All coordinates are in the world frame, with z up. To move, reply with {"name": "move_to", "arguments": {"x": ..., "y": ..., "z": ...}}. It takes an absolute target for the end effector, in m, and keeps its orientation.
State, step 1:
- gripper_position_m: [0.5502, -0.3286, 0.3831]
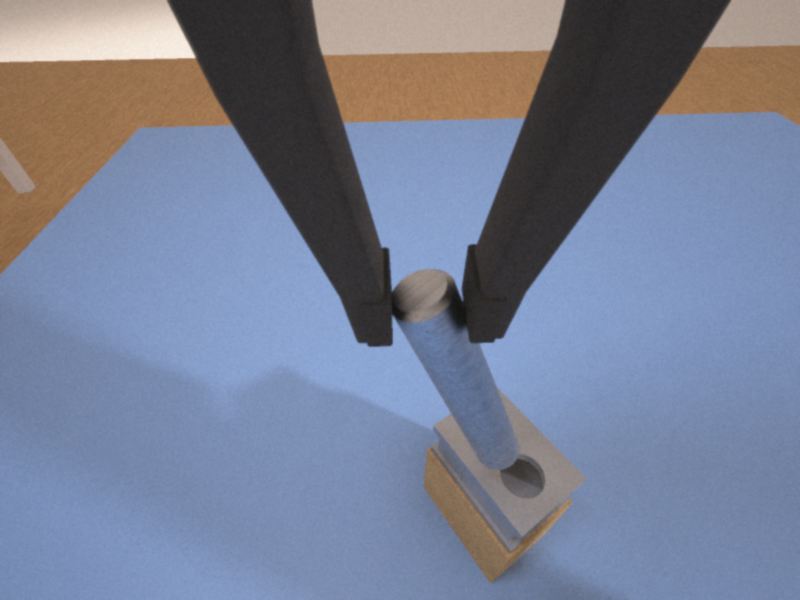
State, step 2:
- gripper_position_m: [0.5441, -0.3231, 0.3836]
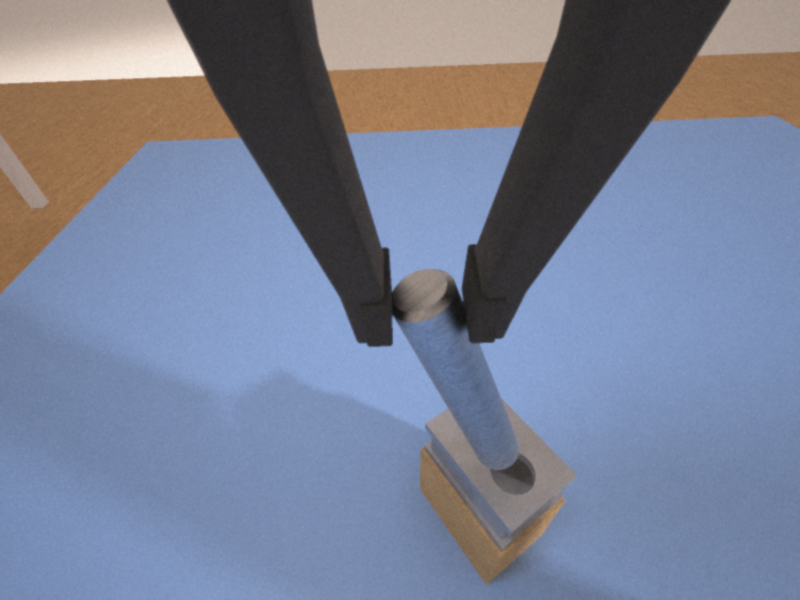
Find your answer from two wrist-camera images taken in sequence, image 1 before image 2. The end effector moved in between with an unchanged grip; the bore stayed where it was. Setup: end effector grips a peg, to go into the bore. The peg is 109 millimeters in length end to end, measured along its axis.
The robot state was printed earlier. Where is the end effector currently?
[0.5441, -0.3231, 0.3836]
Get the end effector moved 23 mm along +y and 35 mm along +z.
{"name": "move_to", "arguments": {"x": 0.5441, "y": -0.3001, "z": 0.4186}}
